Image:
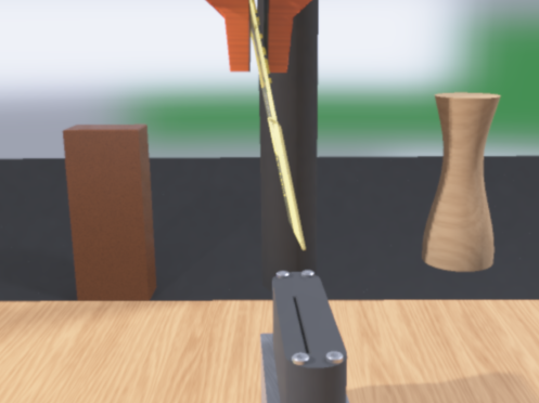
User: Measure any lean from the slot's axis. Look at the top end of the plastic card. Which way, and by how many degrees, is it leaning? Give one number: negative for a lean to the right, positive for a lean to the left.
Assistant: +11°
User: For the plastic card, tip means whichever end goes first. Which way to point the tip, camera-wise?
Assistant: Away from the camera.
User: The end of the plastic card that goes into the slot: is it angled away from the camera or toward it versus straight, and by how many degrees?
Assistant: Toward the camera, 5°
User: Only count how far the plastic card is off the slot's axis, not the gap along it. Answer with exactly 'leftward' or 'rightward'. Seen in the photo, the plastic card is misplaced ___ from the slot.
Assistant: leftward
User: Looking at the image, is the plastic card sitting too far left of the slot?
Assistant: Yes
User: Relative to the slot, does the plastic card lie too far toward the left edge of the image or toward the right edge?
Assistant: It lies too far toward the left edge.
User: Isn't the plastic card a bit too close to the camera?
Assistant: Yes
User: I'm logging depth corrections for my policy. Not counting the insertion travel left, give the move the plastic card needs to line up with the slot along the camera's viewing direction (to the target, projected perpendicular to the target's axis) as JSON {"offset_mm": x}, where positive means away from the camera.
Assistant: {"offset_mm": 11}
